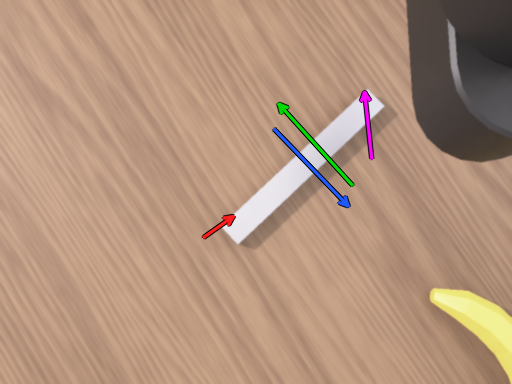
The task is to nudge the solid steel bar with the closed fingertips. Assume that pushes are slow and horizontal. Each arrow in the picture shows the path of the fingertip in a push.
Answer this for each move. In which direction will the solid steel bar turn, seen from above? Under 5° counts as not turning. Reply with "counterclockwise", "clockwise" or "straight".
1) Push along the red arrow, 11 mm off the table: straight
